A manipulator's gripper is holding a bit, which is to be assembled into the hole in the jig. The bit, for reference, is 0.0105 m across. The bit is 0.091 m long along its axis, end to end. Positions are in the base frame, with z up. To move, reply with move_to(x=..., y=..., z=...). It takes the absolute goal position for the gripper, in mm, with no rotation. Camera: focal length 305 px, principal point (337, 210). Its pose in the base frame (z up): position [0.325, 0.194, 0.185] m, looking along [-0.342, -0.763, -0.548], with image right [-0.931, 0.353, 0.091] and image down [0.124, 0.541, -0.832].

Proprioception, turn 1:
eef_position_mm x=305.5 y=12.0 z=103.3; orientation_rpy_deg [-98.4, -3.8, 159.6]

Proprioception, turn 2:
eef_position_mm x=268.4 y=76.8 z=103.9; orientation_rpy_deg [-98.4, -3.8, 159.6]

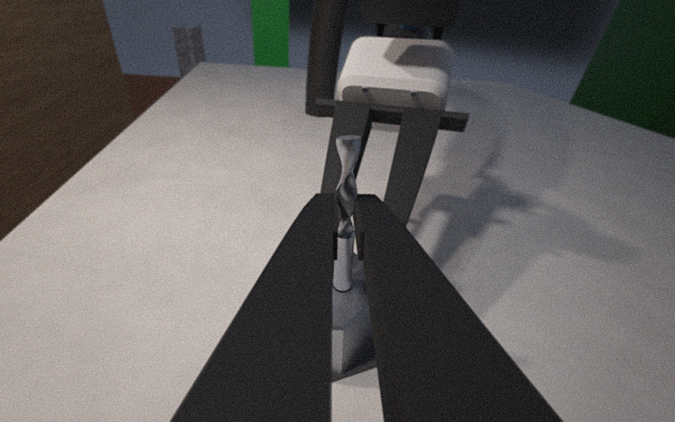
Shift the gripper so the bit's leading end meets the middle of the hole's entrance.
move_to(x=268.4, y=76.8, z=103.7)
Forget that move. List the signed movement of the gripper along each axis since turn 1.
x=-37.1 y=64.8 z=0.6
